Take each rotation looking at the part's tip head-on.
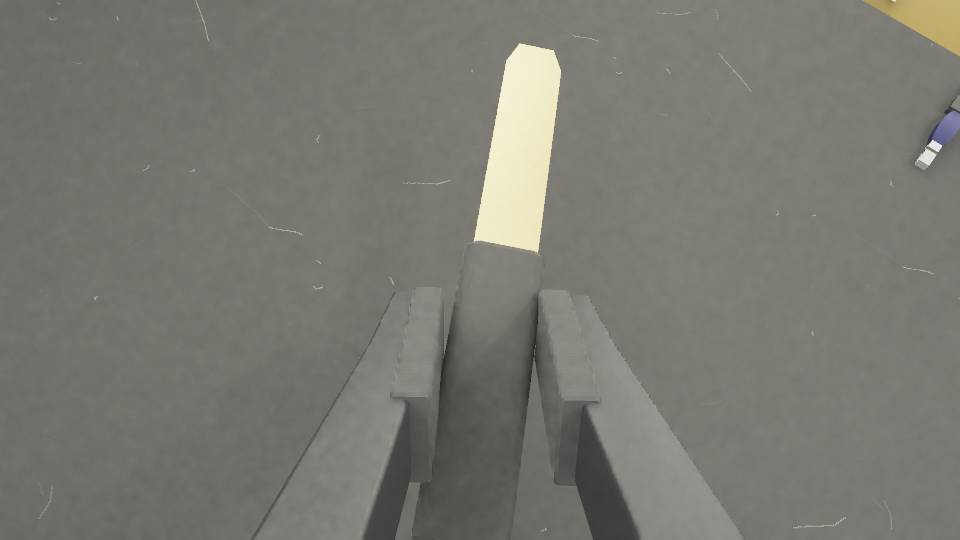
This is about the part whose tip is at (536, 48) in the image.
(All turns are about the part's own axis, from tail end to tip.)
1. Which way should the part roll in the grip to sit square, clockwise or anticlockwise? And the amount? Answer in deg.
6.0 deg clockwise
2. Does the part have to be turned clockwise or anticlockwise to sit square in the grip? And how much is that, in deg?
6.0 deg clockwise
